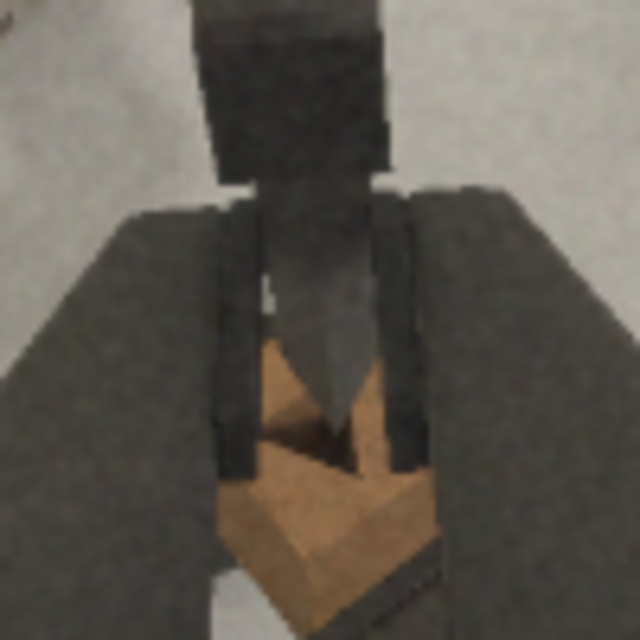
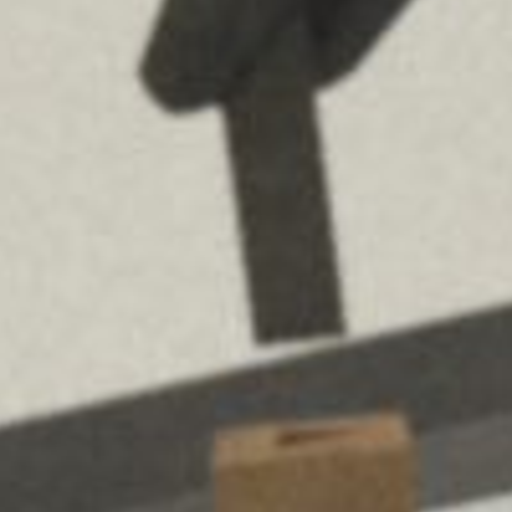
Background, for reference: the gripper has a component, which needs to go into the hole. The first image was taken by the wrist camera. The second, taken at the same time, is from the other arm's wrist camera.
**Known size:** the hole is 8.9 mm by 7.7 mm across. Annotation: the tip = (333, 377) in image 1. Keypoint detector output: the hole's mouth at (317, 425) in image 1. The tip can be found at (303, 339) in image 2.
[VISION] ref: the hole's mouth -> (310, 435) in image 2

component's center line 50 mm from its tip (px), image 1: (291, 33)
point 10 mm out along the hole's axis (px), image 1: (312, 376)
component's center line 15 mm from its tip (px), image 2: (277, 147)
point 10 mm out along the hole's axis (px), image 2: (297, 308)
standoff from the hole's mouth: 7.4 mm
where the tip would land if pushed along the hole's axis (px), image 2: (312, 431)
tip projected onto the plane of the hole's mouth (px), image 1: (336, 413)

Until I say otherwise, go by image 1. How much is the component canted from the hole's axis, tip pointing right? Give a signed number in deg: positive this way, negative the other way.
1

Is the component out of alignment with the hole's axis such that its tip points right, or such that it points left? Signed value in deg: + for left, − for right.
-1

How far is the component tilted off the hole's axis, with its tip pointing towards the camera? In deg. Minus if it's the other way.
2

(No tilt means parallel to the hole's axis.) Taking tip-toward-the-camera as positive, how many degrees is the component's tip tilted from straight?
2 degrees

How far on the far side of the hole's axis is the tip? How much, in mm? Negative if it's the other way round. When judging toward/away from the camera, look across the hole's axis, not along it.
0.8

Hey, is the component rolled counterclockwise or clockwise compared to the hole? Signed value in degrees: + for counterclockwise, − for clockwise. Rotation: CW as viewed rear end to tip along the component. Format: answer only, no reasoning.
-34

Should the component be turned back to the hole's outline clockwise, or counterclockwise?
counterclockwise

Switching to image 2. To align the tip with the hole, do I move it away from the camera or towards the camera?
towards

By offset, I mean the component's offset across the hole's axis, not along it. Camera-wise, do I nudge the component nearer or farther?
nearer
